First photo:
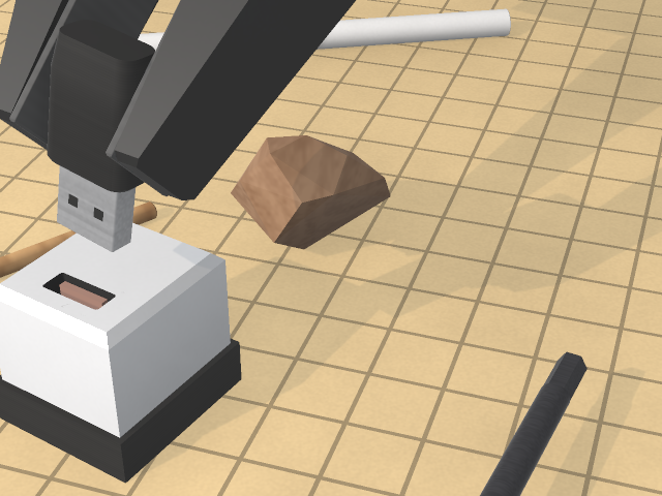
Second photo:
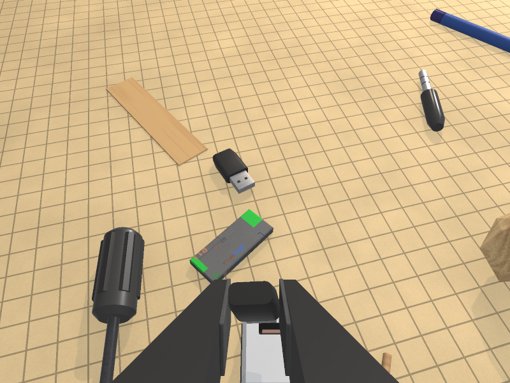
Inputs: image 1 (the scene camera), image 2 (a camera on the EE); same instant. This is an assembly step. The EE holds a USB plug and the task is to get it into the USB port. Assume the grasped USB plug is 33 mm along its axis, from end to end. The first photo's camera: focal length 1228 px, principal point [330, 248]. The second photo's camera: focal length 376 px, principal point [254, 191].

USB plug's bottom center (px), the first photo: [93, 232]
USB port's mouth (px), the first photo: [78, 290]
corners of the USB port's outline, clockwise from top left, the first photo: [41, 286], [61, 271], [117, 295], [96, 310]
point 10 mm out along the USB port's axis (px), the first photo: [71, 241]
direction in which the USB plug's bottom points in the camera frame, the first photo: [-0.16, 0.83, 0.53]
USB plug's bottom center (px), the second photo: [261, 317]
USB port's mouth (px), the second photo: [273, 328]
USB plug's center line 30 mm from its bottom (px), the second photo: [251, 295]
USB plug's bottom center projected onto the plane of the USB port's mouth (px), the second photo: [261, 328]
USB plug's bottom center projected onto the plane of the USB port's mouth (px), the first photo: [102, 301]
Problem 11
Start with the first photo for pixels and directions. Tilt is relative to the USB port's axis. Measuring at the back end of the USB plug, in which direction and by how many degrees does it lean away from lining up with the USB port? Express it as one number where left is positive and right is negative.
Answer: -9°
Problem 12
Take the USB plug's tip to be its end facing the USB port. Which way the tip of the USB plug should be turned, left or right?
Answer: It should be turned to the right.
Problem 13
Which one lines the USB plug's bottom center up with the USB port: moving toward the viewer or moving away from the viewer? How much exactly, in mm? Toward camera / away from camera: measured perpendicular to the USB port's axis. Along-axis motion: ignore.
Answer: away, 3.9 mm
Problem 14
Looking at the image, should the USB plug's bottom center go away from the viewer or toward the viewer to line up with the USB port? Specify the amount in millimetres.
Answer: away, 3.9 mm
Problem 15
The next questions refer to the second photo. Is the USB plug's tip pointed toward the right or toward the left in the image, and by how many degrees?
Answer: Toward the right, 7°
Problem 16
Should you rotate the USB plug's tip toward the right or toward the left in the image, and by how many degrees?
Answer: Toward the left, 7°
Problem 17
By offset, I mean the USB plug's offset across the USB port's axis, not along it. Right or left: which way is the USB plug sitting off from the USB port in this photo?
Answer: left
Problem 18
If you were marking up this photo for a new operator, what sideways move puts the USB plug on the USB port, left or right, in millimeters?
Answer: Right, 5.2 mm
